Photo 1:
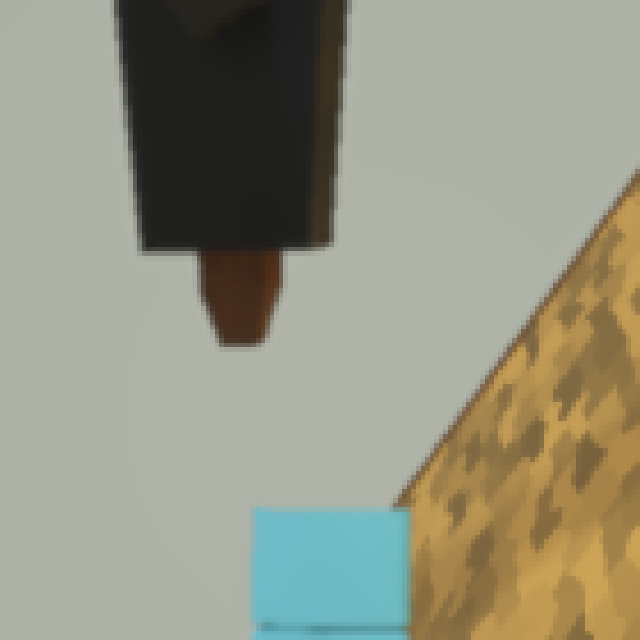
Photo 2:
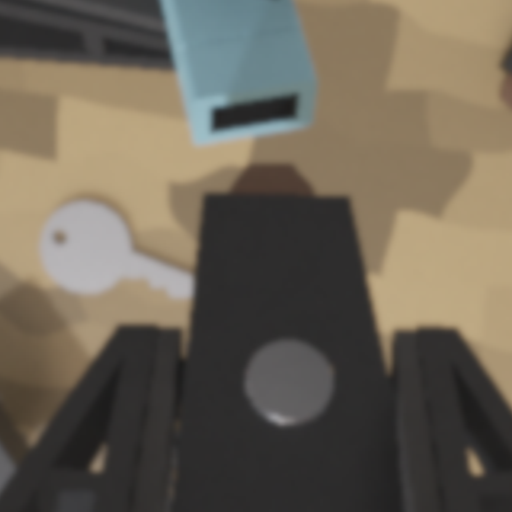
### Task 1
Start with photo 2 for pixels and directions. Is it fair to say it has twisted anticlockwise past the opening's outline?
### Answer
No
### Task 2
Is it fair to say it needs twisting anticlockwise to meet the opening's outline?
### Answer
Yes
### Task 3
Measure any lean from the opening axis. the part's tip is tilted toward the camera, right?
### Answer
no
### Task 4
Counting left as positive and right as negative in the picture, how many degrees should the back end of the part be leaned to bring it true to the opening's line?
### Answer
-10°
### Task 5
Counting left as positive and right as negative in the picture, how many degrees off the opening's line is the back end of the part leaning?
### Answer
10°
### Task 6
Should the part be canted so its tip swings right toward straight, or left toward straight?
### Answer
Left
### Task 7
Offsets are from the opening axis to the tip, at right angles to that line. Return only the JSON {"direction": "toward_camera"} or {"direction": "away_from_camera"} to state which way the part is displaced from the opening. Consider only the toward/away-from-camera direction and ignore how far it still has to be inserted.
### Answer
{"direction": "toward_camera"}
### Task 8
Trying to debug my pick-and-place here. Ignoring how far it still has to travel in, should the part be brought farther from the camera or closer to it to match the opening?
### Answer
Farther
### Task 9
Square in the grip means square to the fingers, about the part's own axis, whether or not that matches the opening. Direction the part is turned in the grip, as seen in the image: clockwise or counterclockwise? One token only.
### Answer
clockwise
